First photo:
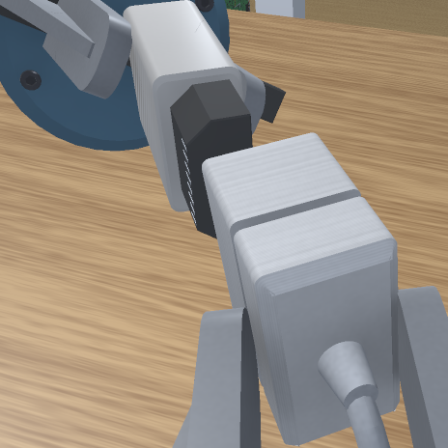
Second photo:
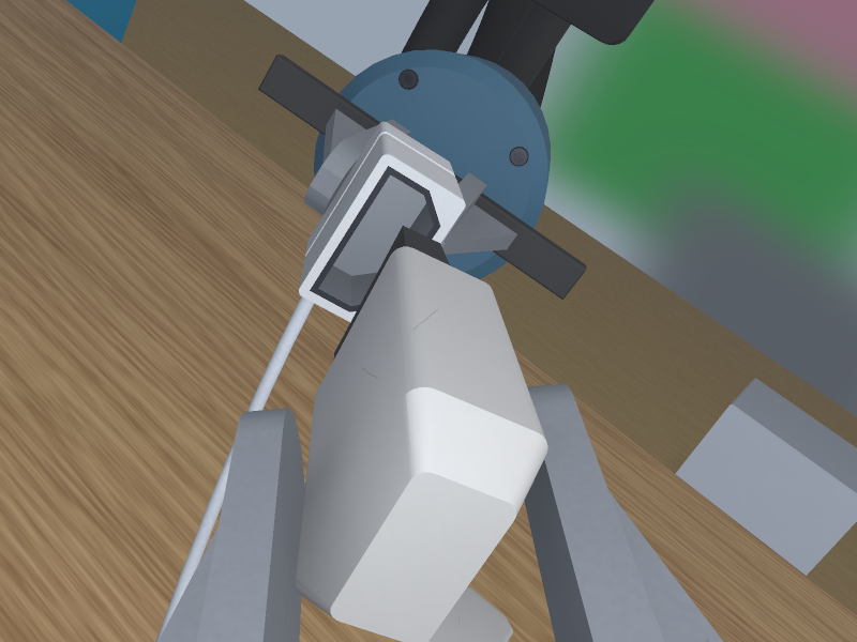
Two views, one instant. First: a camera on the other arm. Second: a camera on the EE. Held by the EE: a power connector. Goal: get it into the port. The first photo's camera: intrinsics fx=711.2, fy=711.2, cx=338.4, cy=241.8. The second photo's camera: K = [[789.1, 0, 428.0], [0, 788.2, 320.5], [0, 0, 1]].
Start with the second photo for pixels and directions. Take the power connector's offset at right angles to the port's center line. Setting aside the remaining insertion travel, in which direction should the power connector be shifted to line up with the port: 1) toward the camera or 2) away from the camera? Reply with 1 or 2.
1

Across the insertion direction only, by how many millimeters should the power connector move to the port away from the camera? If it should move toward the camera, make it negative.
-2.7 mm

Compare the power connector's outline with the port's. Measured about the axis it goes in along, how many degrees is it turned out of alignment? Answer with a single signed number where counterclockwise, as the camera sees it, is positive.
+4.9 degrees
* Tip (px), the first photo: (224, 184)
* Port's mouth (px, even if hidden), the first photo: (273, 232)
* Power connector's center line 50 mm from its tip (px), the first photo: (166, 64)
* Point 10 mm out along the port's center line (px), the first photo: (254, 196)
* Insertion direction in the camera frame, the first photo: [0.36, 0.57, -0.74]
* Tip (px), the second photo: (398, 304)
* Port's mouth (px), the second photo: (380, 249)
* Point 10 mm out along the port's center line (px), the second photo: (381, 271)
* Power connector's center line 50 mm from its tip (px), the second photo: (417, 526)
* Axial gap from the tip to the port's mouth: 0.0167 m
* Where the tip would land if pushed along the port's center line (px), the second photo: (394, 263)
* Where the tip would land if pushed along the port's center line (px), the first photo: (252, 243)

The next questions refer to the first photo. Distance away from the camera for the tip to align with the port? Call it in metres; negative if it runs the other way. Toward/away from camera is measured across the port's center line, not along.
-0.0002
